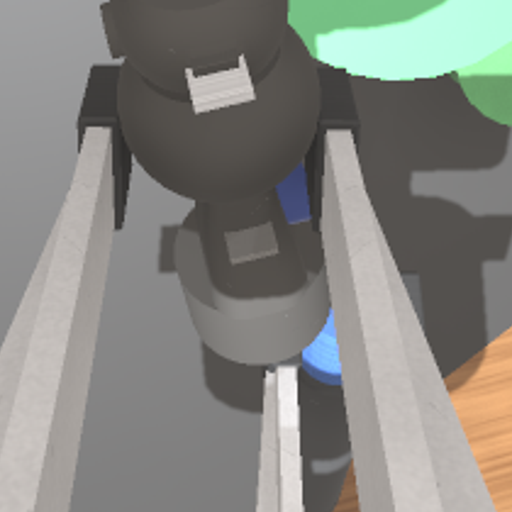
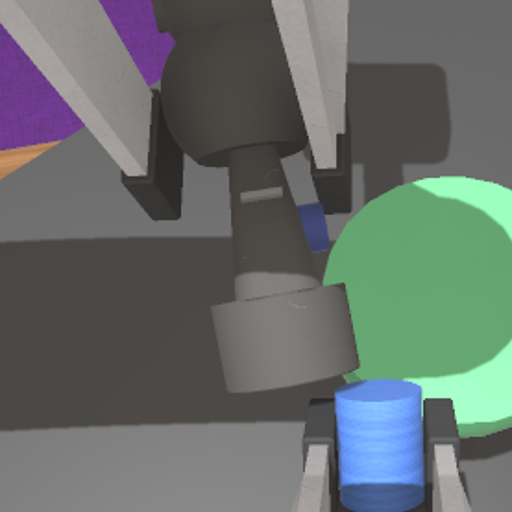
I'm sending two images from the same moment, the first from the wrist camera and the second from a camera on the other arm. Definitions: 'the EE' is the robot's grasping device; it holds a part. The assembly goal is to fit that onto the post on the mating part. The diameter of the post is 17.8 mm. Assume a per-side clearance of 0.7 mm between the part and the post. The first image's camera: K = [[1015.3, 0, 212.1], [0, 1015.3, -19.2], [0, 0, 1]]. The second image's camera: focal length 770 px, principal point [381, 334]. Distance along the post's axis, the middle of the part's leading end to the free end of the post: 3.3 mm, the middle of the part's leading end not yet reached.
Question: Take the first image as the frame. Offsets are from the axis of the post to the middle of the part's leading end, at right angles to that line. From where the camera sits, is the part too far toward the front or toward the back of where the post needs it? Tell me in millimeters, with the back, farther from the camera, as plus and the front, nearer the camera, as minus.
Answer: -5.4 mm
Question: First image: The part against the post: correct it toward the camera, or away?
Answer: away
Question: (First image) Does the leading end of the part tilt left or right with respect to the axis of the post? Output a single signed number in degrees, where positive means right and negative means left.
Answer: 9
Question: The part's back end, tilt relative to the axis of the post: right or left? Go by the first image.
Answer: left
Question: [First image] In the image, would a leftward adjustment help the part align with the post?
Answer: No
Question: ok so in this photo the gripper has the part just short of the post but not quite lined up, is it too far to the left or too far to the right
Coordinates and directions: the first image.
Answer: too far to the left
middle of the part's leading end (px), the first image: [260, 297]
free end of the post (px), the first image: [346, 295]
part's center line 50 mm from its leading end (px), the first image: [224, 127]
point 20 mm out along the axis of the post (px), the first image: [358, 247]
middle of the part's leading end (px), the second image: [294, 378]
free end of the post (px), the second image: [378, 389]
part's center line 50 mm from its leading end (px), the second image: [247, 133]
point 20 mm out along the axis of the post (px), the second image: [374, 293]
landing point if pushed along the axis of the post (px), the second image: [295, 394]
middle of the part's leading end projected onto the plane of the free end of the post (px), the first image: [259, 304]
